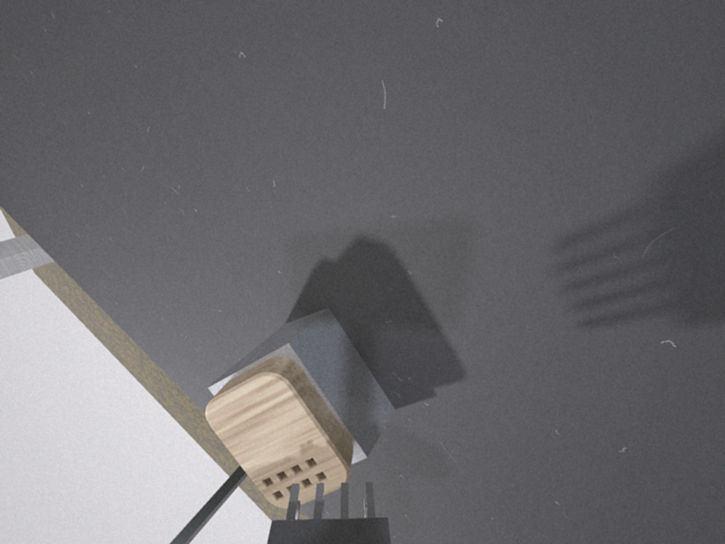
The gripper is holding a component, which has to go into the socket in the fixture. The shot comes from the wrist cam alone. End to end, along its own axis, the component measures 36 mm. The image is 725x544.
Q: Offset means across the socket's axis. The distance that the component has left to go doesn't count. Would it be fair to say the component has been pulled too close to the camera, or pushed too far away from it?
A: pulled
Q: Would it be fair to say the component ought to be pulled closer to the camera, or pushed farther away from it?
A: pushed
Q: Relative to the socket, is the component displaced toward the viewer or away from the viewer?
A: Toward the viewer
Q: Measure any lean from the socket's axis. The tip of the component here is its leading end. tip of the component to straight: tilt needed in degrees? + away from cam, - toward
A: +4°
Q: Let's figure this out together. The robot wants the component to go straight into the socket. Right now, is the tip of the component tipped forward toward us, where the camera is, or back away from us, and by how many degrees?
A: Forward toward us, 4 degrees.
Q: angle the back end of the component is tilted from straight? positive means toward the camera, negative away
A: -4°
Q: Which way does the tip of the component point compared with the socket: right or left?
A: Left
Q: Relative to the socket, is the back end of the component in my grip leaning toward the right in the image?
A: Yes
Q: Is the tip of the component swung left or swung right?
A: It's swung left.
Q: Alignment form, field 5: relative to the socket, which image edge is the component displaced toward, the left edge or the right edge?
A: Right edge
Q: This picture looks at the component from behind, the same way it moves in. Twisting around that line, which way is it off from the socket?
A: Clockwise.
